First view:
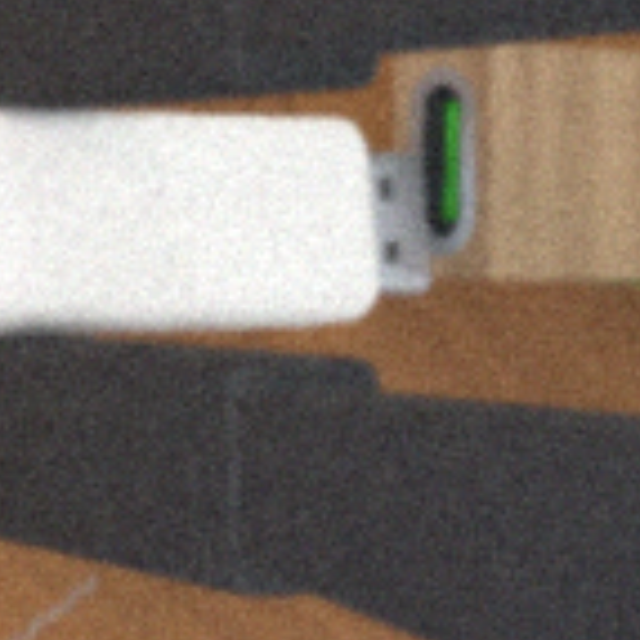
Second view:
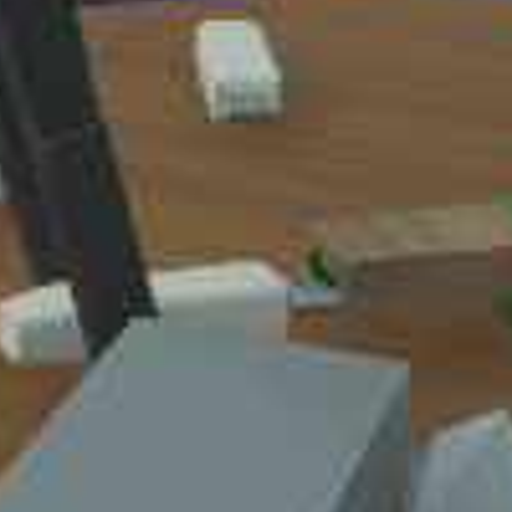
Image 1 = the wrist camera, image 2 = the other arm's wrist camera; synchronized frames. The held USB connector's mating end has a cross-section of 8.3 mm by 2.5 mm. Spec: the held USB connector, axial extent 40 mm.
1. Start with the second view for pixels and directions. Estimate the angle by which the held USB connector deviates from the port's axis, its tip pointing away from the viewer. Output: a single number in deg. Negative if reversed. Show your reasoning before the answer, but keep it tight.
Tip at [327, 293]
30 mm back along its center line: [92, 322]
If it were straight, that would be at [90, 321]
The difference has a component of 1.1 px toward the viewer
At about 2.48 px/mm, that's 1.1 / 2.48 = 0.4 mm
Its rear end leans asin(0.4 / 30) = 1° that way, so its tip points away from the viewer
Final answer: +1

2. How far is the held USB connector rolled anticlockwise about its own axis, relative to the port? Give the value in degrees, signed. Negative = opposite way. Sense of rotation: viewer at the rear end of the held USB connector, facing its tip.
+7

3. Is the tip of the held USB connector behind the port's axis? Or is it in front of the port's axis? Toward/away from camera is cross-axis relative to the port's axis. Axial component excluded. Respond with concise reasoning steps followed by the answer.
The second view: tip at [327, 293], port at [323, 270]
The first view: tip at [413, 223], port at [442, 161]
Let g be the gap along the axis, d the offset away from the second view's camera, and s the offset downward in the second view
s ≈ 2.8 mm
In the second view it looks -0.2 mm out along the axis: 0.92 g + 0.38 d = -0.2
In the first view it looks 3.6 mm across the axis (down is positive): -0.88 d + 0.48 s = 3.6
Solving: g = 0.8 mm, d = -2.6 mm
Final answer: In front

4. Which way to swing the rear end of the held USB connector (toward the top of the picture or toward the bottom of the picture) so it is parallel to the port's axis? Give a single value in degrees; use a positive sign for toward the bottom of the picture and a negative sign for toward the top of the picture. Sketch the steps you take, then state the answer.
Tip at [327, 293]
30 mm back along its center line: [92, 322]
If it were straight, that would be at [90, 321]
The difference has a component of 1.5 px toward the bottom of the picture
At about 8.59 px/mm, that's 1.5 / 8.59 = 0.2 mm
Its rear end leans asin(0.2 / 30) = 0° that way
Final answer: 0
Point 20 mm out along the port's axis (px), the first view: [184, 150]
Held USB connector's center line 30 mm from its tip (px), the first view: [9, 223]
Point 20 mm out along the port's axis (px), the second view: [169, 288]
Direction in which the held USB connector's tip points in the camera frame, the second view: [0.90, -0.11, 0.42]
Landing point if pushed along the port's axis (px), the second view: [333, 292]
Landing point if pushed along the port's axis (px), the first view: [424, 223]
